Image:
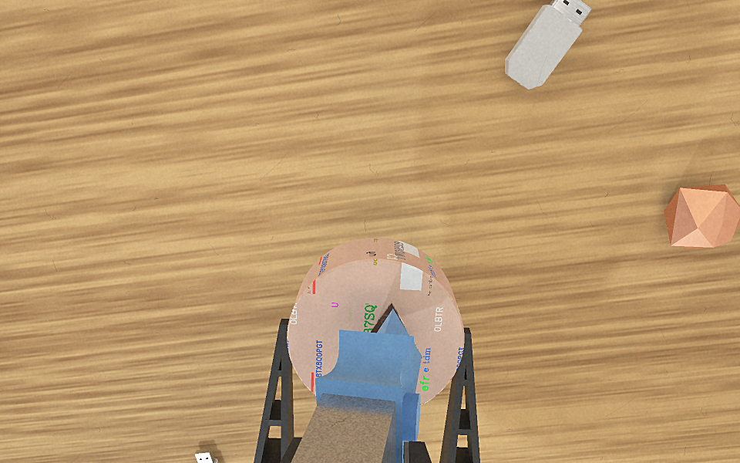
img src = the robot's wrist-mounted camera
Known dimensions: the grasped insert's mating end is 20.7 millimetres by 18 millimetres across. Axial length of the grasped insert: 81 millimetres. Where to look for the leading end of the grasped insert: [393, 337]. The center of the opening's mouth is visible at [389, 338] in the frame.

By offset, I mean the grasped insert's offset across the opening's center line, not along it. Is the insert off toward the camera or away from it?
toward
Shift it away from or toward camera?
Away
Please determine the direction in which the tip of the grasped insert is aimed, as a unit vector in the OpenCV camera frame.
[0.19, -0.32, 0.93]
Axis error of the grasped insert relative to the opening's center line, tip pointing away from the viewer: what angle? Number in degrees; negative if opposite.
-1
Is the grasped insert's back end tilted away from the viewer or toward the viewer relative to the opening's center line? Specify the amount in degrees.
Away, 1 degree
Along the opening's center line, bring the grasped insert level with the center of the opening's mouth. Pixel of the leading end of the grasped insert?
[392, 330]
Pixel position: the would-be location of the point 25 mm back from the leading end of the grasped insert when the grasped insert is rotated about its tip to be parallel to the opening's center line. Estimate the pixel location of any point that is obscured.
[395, 378]
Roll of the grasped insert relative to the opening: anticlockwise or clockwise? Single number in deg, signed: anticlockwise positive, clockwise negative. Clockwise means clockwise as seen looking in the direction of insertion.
+4
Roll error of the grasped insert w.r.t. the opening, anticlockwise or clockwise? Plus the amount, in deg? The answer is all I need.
Anticlockwise, 4 degrees
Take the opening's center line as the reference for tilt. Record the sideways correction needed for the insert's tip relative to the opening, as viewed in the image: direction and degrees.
Left, 10°
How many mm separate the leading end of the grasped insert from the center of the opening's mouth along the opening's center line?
5.5 mm
